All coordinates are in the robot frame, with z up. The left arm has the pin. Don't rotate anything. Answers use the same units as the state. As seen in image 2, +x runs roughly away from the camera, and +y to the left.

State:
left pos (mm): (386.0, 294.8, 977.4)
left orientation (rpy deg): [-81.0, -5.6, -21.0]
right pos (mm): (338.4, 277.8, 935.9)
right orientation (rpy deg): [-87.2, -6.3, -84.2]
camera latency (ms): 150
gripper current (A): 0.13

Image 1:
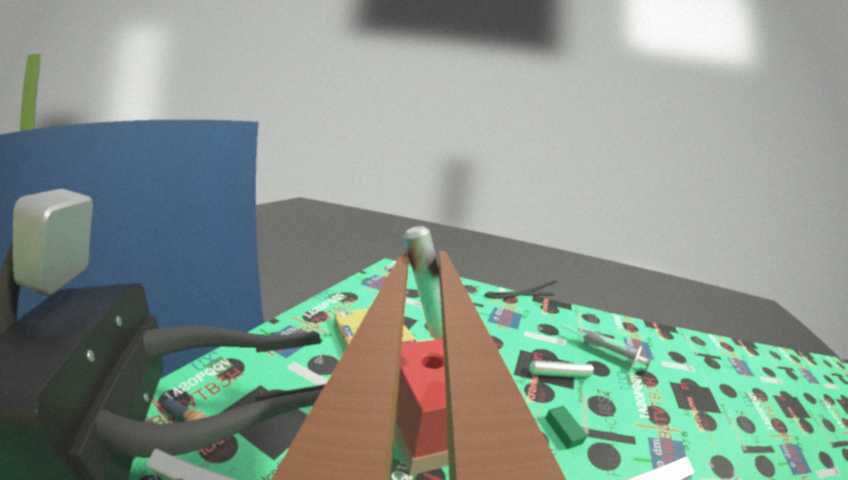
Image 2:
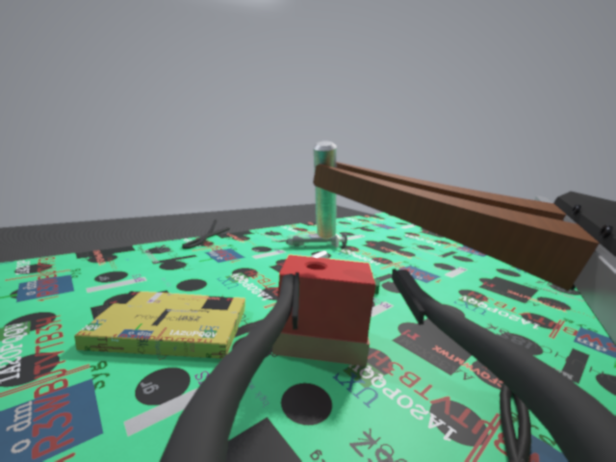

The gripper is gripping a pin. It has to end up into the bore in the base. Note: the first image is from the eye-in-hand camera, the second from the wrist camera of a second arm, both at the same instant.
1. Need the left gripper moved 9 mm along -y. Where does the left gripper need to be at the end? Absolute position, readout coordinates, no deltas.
(386.0, 285.8, 977.4)
